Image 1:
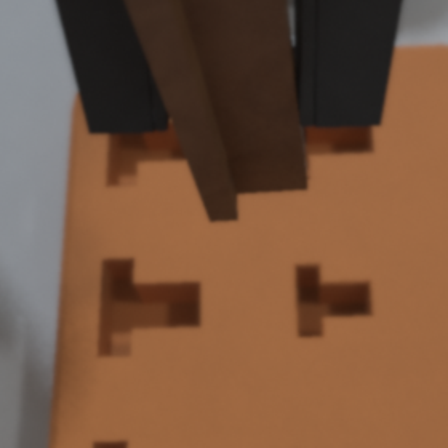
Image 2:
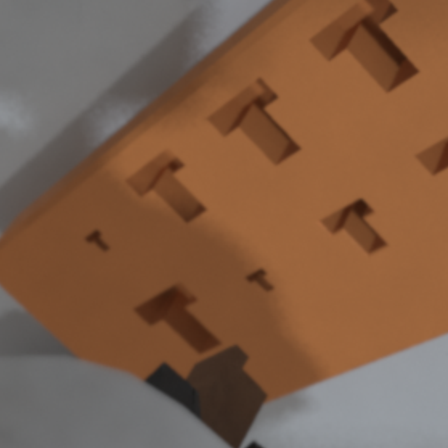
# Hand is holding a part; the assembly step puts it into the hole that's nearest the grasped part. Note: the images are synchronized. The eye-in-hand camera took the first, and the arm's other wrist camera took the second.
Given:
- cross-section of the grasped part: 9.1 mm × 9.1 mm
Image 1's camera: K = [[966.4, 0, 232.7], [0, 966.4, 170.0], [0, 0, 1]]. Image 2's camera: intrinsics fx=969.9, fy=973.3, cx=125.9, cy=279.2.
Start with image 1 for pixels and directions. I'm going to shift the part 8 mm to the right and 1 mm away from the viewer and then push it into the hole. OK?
Not yet. Swing the part's back end 3 degrees to the right, pivoting on its tip. Then make that move, and slide it straight in.
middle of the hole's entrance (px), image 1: (333, 299)
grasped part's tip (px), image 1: (258, 173)
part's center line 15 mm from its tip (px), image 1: (239, 93)
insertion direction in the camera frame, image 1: [0.07, 0.42, 0.90]
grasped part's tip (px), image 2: (237, 376)
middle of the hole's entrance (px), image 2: (358, 230)
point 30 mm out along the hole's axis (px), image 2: (301, 356)
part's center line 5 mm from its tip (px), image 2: (222, 401)
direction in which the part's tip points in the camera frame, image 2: [0.46, -0.62, 0.64]
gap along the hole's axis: 41 mm
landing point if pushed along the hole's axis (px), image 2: (325, 199)
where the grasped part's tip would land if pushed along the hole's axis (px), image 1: (273, 304)
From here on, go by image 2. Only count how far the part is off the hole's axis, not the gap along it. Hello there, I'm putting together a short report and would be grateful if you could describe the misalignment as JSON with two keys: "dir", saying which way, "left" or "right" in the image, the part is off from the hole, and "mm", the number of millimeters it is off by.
{"dir": "left", "mm": 7}
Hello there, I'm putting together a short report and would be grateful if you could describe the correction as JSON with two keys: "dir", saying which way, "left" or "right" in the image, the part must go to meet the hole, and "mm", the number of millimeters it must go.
{"dir": "right", "mm": 7}
